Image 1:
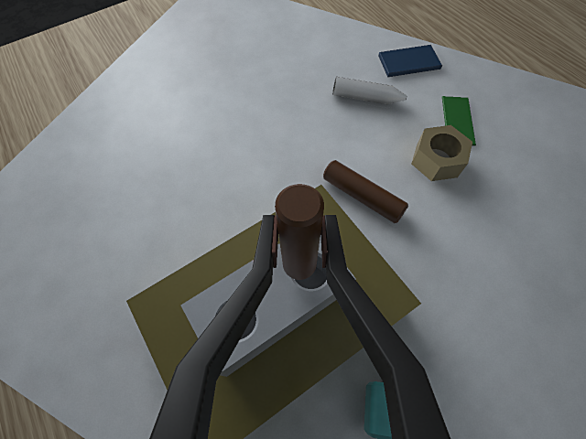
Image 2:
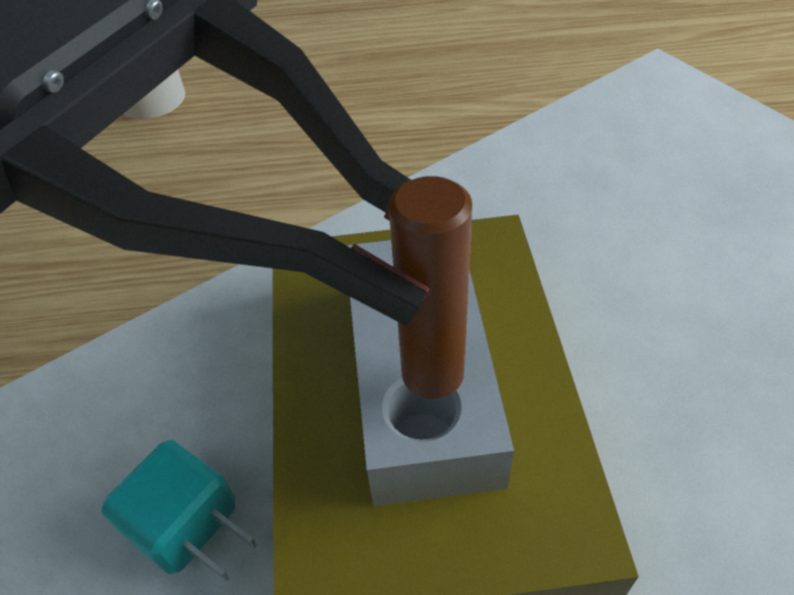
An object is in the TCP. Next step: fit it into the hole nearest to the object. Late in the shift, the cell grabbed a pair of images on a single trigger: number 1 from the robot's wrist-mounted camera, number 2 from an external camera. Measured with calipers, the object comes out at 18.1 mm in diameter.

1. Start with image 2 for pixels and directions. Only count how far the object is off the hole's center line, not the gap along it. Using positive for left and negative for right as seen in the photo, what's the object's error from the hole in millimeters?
-3.5 mm
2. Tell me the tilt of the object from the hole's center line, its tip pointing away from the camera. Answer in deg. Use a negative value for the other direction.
0
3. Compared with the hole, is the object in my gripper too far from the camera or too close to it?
It's too far from the camera.
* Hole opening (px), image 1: (310, 270)
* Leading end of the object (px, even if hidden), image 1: (299, 264)
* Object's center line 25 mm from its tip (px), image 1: (299, 247)
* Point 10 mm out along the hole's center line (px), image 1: (311, 264)
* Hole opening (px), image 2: (421, 406)
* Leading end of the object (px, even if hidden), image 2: (432, 374)
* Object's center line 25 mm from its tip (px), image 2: (432, 322)
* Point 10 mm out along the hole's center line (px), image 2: (420, 387)
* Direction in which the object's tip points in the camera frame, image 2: [0.05, 0.64, 0.77]
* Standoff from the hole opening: 8.6 mm
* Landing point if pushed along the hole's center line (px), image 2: (433, 390)
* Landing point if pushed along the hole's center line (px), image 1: (299, 269)
